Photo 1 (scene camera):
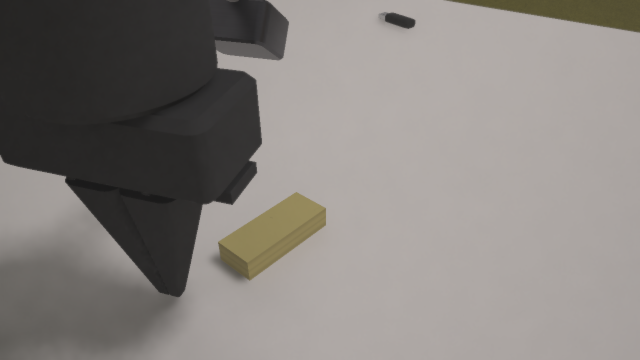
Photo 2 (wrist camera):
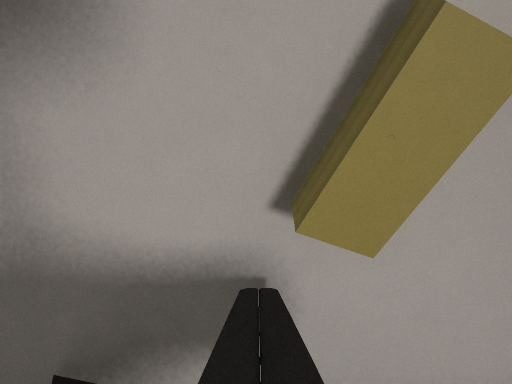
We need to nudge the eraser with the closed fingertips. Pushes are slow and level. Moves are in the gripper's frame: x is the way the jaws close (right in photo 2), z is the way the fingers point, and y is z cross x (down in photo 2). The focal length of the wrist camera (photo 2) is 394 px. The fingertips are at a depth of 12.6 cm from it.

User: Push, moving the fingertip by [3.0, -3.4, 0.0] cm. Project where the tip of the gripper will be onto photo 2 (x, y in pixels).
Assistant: [368, 207]

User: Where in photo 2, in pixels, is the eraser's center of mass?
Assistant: [393, 142]

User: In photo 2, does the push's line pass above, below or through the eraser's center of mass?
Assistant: Below it

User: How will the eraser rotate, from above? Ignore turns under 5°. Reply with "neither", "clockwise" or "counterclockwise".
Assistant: counterclockwise

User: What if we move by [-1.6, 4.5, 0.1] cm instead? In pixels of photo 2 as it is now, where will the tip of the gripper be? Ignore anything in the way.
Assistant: [217, 368]
